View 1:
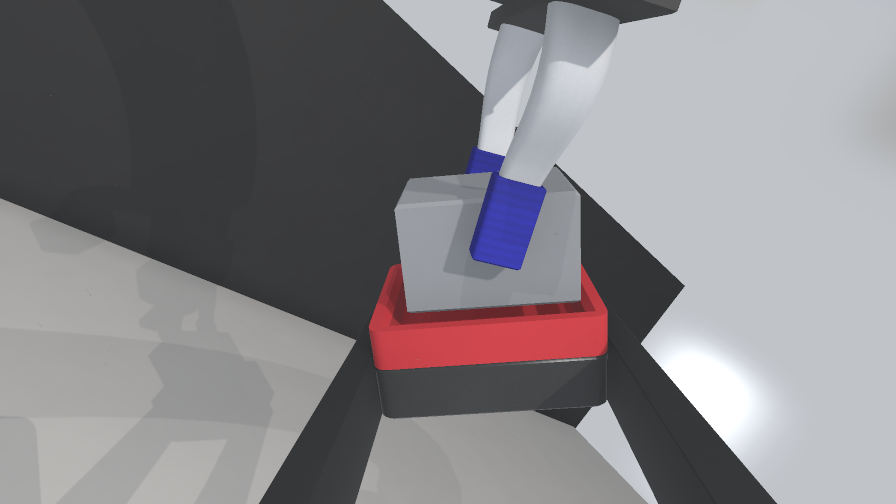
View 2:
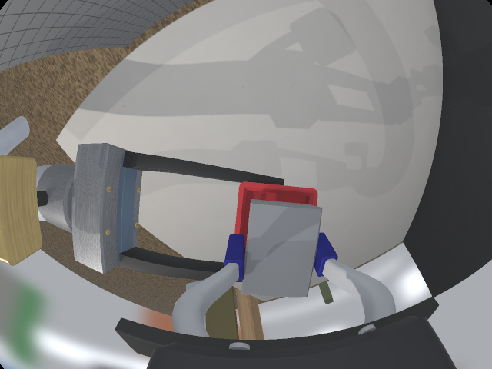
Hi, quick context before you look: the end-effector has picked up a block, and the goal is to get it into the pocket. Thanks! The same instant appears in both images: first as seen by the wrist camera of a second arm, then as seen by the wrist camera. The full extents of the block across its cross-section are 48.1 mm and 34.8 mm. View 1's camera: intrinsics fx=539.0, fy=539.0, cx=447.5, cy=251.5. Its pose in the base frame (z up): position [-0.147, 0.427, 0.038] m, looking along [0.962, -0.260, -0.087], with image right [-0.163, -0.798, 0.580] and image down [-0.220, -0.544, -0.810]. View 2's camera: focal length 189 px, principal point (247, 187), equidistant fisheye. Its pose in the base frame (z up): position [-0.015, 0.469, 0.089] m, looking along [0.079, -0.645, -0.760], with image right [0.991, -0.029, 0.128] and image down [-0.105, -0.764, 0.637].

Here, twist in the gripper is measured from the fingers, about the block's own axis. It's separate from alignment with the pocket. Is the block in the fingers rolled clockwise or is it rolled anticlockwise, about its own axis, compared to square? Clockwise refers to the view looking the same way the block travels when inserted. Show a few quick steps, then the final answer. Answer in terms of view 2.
Across its leading end, its midline runs from (248, 236) to (299, 240)
Square in the fingers, that would run from (248, 239) to (299, 238)
So it's rolled about 6° clockwise
=> clockwise

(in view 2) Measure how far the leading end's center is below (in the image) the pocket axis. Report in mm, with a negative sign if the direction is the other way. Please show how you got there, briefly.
Leading end at (274, 239), pocket at (274, 235)
Gap along the axis ≈ 0.3 mm
Pushed straight in, it lands at (274, 238)
Its miss has a component of 3.3 px toward the bottom of the picture
Scale that way ≈ 1.51 px/mm
Offset = 3.3 / 1.51 = 2.2 mm
=> 2.2

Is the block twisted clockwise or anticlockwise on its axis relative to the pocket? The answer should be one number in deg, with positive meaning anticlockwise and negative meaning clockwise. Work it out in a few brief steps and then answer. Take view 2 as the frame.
Across its leading end, its midline runs from (248, 236) to (299, 240)
Matched to the pocket, that would run from (248, 236) to (299, 240)
So it's rolled about 0°
=> 0

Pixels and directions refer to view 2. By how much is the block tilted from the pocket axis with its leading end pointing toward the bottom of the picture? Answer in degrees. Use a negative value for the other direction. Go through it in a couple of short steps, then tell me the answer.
Leading end at (274, 239)
30 mm back along its center line: (281, 253)
If it were straight, that would be at (281, 253)
The difference has a component of 0.4 px toward the bottom of the picture
At about 1.94 px/mm, that's 0.4 / 1.94 = 0.2 mm
Its back end leans asin(0.2 / 30) = 0° that way
=> 0
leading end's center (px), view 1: (490, 284)
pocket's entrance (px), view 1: (483, 285)
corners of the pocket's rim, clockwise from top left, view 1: (403, 268), (561, 256), (586, 308), (387, 322)
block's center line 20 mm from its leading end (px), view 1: (486, 222)
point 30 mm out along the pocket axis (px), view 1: (476, 190)
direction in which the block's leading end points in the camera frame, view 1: [0.09, 0.94, 0.33]
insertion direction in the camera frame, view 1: [0.09, 0.94, 0.33]
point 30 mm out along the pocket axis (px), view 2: (282, 248)
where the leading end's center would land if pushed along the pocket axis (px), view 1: (490, 285)
